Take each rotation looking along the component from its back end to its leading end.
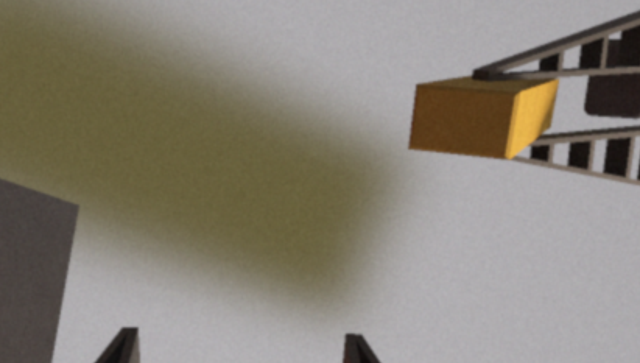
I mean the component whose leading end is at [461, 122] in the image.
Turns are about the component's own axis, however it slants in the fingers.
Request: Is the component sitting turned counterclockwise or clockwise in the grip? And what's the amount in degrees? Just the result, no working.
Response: 4 degrees counterclockwise
